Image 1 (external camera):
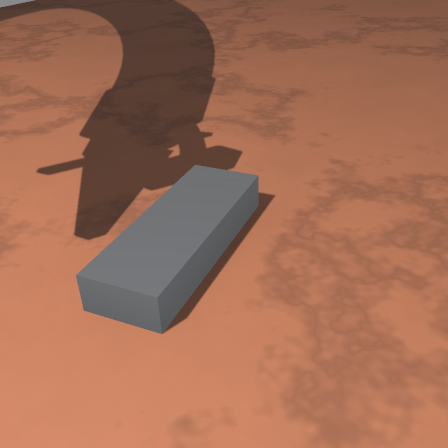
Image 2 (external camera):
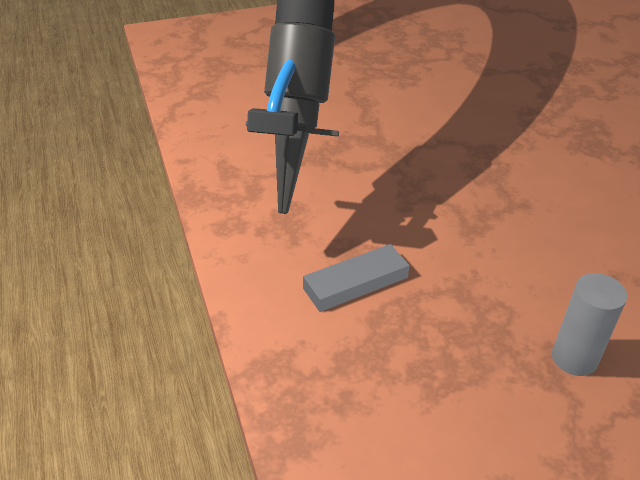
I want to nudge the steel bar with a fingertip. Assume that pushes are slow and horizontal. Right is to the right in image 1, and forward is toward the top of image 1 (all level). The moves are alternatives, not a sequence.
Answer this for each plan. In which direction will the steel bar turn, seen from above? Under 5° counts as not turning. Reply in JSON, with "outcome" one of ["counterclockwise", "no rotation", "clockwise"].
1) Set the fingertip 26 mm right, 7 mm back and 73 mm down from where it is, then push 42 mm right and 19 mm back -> {"outcome": "counterclockwise"}
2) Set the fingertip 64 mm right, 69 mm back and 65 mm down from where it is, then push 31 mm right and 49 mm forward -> {"outcome": "counterclockwise"}
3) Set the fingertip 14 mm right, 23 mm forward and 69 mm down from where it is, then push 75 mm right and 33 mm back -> {"outcome": "counterclockwise"}
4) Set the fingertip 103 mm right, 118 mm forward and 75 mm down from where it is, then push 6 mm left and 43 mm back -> {"outcome": "no rotation"}
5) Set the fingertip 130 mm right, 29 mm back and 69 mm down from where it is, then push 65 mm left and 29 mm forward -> {"outcome": "clockwise"}
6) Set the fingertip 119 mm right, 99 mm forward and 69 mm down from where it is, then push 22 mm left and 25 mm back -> {"outcome": "counterclockwise"}
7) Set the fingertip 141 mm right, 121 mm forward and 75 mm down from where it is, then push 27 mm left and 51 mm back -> {"outcome": "no rotation"}
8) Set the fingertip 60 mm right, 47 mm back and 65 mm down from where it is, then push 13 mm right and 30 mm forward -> {"outcome": "no rotation"}
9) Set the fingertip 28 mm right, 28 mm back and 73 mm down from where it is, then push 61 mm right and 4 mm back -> {"outcome": "counterclockwise"}
